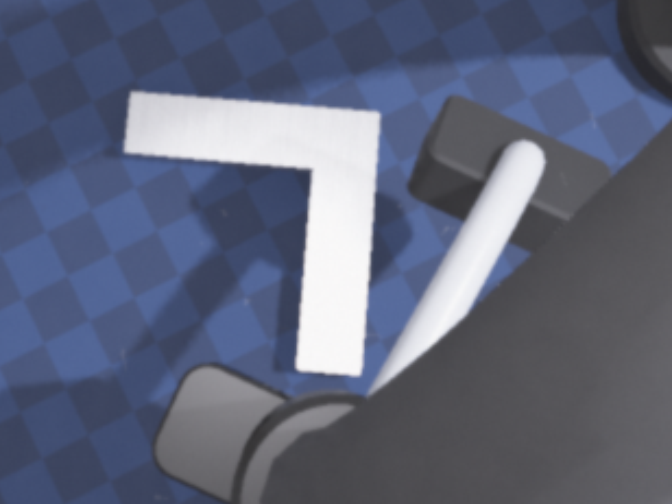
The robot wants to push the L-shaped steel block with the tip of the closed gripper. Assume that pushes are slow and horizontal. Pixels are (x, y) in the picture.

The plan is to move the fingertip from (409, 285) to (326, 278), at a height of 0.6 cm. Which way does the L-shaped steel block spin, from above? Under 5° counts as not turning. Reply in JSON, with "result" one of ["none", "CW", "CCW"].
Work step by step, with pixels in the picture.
In the picture, it goes mostly left.
The center of mass is at (289, 195).
The push's line passes below the center of mass.
Pushing left, below the center of mass, turns it clockwise.
Answer: {"result": "CW"}
